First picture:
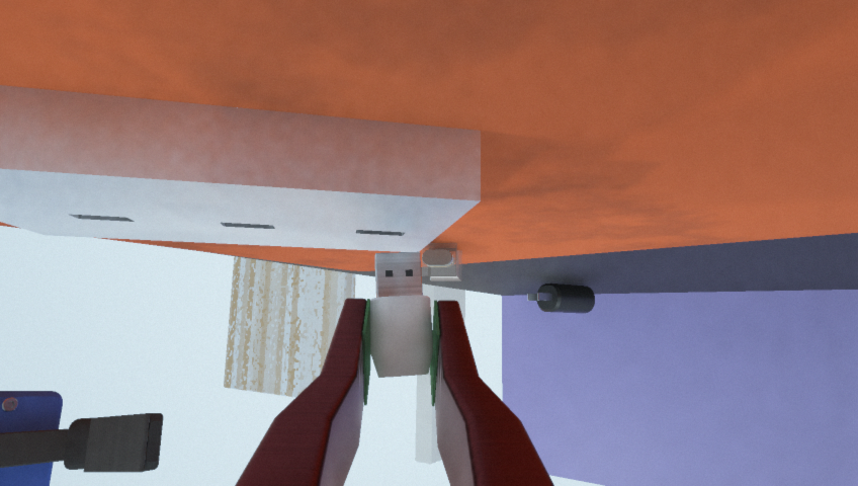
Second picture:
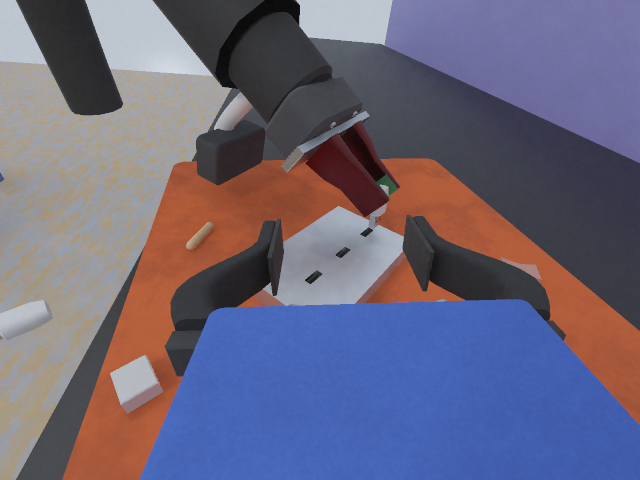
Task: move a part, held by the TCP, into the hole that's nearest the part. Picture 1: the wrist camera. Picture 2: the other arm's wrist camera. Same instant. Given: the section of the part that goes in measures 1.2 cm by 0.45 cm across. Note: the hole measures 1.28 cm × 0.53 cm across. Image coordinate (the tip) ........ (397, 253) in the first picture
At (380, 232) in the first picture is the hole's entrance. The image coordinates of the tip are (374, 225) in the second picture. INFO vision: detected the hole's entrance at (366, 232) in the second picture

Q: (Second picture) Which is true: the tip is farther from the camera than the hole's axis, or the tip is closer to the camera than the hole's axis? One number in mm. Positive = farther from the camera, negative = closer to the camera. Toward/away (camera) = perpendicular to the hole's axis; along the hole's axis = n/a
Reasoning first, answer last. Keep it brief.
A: The second picture: tip at (374, 225), hole at (366, 232)
The first picture: tip at (397, 253), hole at (380, 232)
Let g be the gap along the axis, d the offset away from the second picture's camera, and s the offset to the right in the second picture
s ≈ 4.4 mm
In the second picture it looks 6.2 mm out along the axis: 0.82 g + 0.58 d - 0.01 s = 6.2
In the first picture it looks 4.7 mm across the axis (right is positive): 0.95 d + 0.31 s = 4.7
Solving: g = 5.1 mm, d = 3.5 mm
Final answer: 3.5
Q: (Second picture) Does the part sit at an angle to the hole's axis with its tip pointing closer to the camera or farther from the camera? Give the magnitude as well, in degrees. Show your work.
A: Tip at (374, 225)
10 mm back along its center line: (376, 214)
If it were straight, that would be at (376, 215)
The difference has a component of 0.6 px farther from the camera
At about 0.69 px/mm, that's 0.6 / 0.69 = 0.9 mm
Its tail end leans asin(0.9 / 10) = 5° that way, so its tip points closer to the camera
Final answer: closer, 5°
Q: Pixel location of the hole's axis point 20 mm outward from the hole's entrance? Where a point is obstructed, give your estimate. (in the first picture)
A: (377, 308)
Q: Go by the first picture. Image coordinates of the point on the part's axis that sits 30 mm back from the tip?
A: (403, 367)
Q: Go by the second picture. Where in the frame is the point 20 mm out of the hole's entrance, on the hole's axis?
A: (371, 210)
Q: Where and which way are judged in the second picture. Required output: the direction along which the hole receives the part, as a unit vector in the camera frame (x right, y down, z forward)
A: [-0.08, 0.78, 0.62]
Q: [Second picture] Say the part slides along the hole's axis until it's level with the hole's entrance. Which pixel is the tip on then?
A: (372, 230)
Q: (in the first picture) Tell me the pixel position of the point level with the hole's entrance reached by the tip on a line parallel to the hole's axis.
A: (397, 235)
